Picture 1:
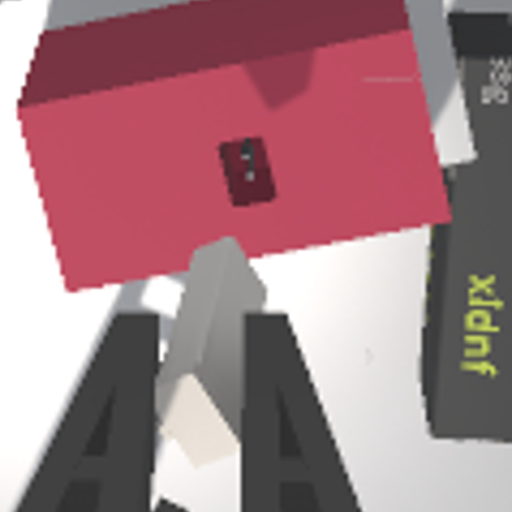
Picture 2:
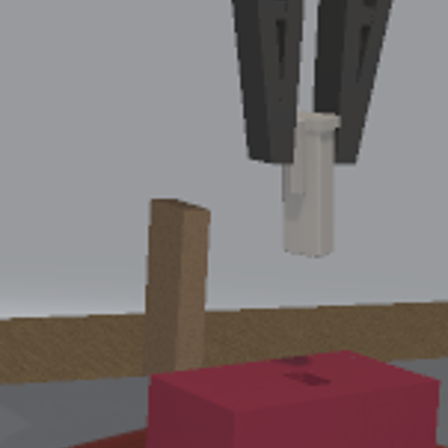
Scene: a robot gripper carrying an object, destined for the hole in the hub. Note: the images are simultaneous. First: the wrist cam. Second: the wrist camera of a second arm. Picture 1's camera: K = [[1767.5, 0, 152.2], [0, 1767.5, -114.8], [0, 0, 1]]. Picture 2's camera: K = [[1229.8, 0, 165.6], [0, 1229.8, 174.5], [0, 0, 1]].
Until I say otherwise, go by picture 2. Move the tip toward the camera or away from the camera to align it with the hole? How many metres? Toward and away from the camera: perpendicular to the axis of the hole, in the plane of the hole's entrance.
0.0012 m away
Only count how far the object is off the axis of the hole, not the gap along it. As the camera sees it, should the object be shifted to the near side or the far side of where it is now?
the far side
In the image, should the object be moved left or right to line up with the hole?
Right
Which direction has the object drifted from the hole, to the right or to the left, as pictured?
It has drifted to the left.
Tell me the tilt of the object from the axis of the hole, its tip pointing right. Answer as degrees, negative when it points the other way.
4
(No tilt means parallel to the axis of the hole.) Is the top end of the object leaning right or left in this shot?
Left.
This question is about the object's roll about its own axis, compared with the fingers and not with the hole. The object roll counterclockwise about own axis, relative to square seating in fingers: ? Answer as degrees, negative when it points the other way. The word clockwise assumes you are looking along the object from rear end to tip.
30
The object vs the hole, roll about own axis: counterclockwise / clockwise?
counterclockwise
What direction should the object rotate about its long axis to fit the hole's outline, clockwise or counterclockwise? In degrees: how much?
17° clockwise
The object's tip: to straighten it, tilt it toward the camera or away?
Toward, by 9°.
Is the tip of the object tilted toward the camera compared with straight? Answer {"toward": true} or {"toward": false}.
{"toward": false}
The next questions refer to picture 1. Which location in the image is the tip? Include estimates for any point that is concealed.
[231, 270]
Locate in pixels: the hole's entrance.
[247, 172]
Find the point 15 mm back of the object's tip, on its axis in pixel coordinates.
[209, 357]
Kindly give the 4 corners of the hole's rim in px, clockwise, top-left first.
[216, 144], [262, 135], [278, 199], [232, 208]
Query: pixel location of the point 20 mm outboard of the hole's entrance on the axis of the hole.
[246, 252]
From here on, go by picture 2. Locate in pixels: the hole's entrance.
[307, 378]
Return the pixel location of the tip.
[308, 251]
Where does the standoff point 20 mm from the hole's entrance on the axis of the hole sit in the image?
[314, 269]
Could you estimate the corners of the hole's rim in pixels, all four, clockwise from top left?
[280, 374], [303, 371], [334, 382], [311, 386]
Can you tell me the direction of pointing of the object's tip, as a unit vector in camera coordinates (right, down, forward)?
[0.03, 0.97, 0.24]
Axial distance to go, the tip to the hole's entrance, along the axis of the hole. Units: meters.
0.0233 m
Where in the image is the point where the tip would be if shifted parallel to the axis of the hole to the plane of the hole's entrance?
[300, 379]
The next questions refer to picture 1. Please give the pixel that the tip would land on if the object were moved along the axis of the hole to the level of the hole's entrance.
[233, 175]
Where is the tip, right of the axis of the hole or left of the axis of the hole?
left
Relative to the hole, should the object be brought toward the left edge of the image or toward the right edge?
It should be brought toward the right edge.
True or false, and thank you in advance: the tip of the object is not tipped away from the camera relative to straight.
True
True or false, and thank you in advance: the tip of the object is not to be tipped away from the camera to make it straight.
False
